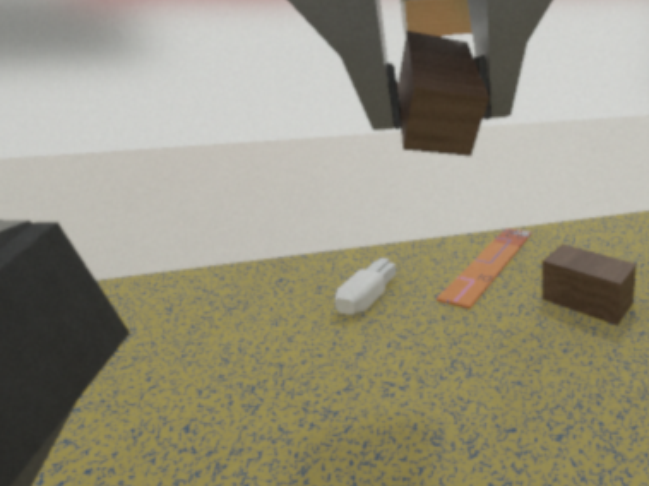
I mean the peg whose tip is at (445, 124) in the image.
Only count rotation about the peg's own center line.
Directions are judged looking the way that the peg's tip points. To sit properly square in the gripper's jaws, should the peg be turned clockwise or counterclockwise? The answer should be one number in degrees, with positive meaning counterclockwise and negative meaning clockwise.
-15.3

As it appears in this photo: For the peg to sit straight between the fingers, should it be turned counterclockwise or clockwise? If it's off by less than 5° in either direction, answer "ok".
counterclockwise
